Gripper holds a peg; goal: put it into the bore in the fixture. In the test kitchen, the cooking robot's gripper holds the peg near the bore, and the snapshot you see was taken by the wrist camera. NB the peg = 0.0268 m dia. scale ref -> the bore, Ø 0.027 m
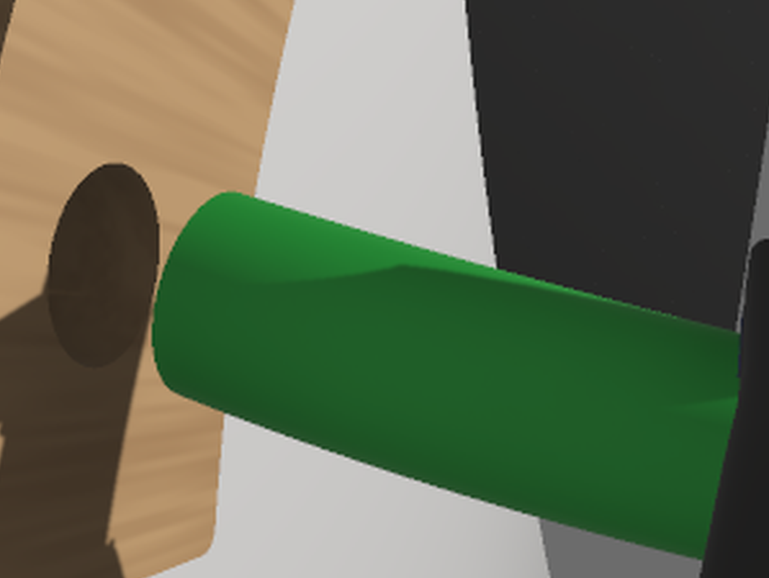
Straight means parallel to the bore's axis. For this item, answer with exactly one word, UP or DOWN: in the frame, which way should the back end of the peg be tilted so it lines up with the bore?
UP
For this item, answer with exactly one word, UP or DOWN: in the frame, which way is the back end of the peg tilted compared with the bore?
DOWN
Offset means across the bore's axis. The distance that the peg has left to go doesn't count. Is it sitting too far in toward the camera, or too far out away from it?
Too far out away from it
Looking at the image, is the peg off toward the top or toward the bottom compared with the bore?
It's off toward the bottom of the image.
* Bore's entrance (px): [107, 265]
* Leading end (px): [211, 294]
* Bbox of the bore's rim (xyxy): [47, 162, 159, 367]
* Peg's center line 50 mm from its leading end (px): [584, 411]
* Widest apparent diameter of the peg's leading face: 210 px
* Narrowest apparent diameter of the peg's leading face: 97 px
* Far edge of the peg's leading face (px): [254, 302]
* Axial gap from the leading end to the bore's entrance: 16 mm
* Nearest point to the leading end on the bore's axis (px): [208, 286]
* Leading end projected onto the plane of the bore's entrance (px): [110, 273]
